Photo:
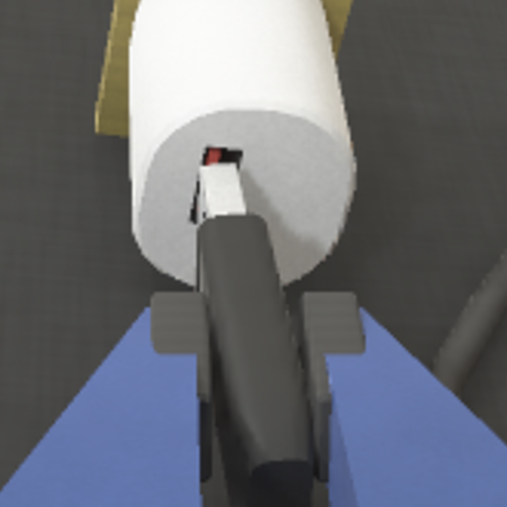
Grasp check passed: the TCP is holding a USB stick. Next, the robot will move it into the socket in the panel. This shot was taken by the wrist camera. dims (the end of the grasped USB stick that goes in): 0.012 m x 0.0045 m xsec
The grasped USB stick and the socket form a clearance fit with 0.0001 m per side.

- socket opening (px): x=215, y=187
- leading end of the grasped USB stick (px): x=216, y=201
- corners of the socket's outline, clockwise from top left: x=205, y=145, x=243, y=150, x=225, y=226, x=188, y=222
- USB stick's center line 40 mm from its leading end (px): x=268, y=448
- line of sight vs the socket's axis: 39 degrees
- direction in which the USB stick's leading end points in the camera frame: [-0.11, -0.55, 0.83]
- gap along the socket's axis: 2.9 mm
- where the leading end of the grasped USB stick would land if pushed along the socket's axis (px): x=215, y=186
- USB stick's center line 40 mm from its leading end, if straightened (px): x=239, y=449
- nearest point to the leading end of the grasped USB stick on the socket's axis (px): x=216, y=202

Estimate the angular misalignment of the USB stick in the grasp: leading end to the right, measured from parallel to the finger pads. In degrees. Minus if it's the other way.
-6

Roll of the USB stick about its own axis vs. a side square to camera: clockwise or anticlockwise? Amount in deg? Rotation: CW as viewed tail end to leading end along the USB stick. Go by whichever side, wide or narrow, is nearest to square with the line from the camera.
clockwise, 10 degrees

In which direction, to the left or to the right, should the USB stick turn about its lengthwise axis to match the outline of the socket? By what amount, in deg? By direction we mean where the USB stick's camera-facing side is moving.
right, 9 degrees

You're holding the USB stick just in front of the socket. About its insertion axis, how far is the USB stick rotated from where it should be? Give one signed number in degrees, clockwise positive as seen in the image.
-9°
